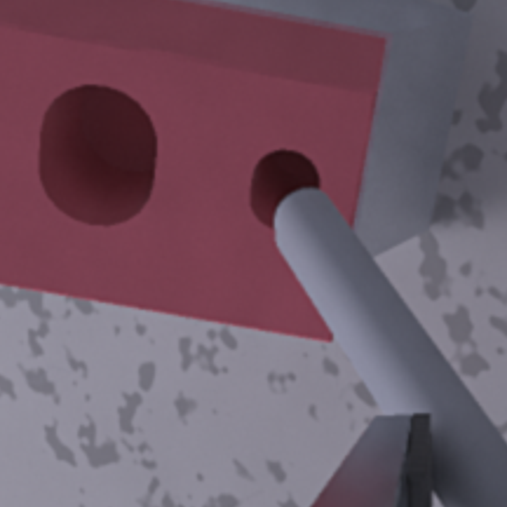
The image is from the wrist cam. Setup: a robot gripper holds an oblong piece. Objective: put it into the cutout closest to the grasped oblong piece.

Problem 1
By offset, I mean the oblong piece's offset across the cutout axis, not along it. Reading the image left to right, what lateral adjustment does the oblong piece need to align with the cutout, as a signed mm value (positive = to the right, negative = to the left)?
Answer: -4 mm

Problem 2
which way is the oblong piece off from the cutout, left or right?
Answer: right

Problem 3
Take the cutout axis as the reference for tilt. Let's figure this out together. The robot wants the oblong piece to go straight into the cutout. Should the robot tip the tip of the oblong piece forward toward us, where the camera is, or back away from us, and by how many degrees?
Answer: Back away from us, 5 degrees.

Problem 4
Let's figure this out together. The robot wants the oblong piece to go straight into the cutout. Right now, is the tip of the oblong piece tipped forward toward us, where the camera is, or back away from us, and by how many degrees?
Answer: Forward toward us, 5 degrees.

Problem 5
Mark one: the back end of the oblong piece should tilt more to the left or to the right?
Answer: left

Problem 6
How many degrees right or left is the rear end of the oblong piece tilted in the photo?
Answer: 29° right.

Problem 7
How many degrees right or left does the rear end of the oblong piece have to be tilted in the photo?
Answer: 29° left.

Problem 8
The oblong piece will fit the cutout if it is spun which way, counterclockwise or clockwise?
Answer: clockwise

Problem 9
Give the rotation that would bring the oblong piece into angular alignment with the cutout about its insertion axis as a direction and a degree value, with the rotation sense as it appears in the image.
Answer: clockwise 13 deg
